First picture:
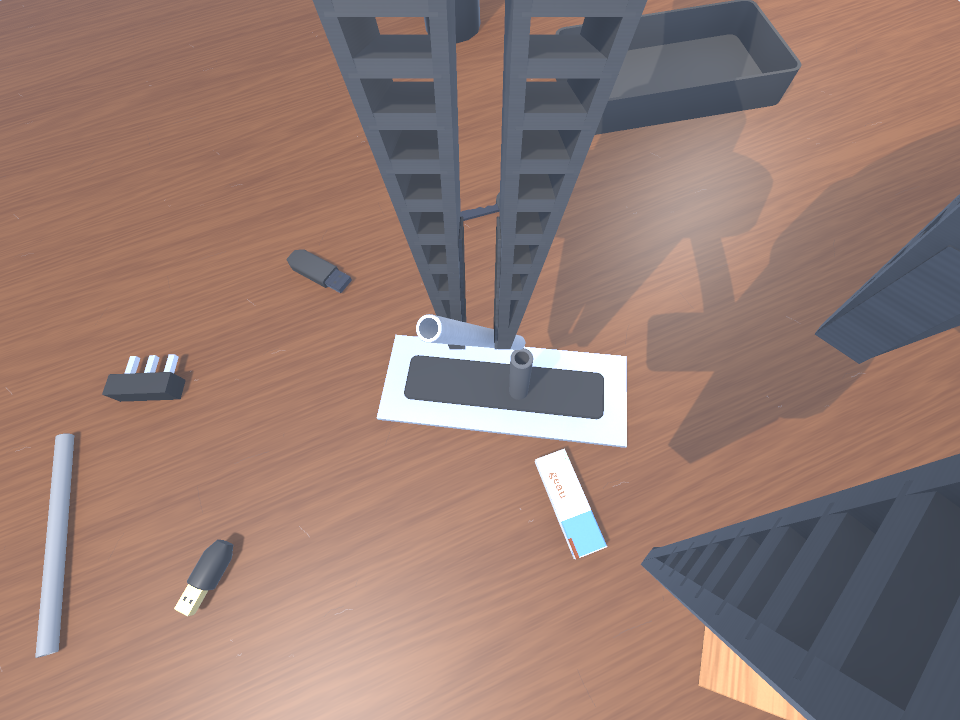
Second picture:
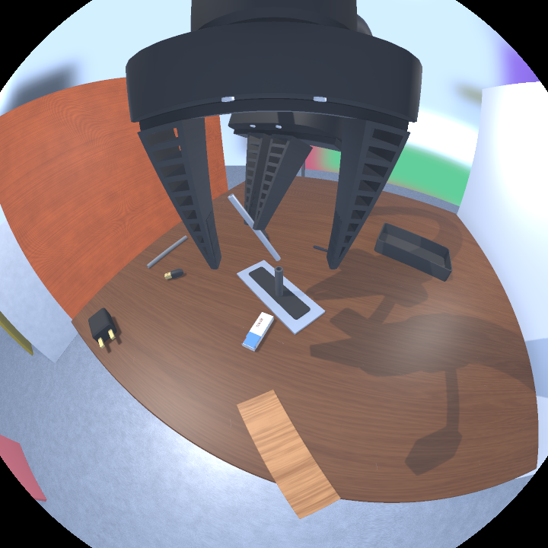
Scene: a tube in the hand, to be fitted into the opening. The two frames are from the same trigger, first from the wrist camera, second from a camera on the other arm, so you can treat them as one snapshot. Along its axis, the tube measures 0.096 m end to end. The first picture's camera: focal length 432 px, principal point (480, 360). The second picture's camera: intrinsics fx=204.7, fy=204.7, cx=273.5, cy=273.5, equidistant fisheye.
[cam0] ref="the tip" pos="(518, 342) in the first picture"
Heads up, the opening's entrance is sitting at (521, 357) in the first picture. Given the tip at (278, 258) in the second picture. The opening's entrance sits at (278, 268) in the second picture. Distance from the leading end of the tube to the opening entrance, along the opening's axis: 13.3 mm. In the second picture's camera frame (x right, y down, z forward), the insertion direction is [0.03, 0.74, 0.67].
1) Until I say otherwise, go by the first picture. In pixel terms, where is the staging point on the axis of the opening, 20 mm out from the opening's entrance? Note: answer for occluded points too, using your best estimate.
(523, 338)

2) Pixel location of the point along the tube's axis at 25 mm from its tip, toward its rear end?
(504, 340)

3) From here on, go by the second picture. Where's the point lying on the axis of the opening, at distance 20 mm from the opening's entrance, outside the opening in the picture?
(278, 255)

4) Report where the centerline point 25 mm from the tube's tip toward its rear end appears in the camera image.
(267, 244)

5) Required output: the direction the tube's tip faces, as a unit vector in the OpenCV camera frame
[0.48, 0.59, 0.65]

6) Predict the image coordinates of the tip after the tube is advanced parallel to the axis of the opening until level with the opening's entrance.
(278, 267)

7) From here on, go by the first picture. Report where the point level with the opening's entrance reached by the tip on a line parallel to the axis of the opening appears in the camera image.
(517, 355)

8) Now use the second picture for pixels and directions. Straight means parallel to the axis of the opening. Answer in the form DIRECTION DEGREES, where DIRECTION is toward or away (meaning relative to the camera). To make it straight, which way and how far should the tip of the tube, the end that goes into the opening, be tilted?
toward 6

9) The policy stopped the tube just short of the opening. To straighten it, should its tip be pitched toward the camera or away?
Its tip should be pitched toward the camera.

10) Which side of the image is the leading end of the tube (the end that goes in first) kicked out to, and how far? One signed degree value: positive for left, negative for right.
-27°

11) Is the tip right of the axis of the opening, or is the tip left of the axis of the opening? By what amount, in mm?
0 mm
